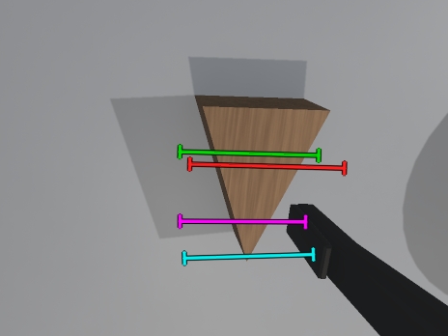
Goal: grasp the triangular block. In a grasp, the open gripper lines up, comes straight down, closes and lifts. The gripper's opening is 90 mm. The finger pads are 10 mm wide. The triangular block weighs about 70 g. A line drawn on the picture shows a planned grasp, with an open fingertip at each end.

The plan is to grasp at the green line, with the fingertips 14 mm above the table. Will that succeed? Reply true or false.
true
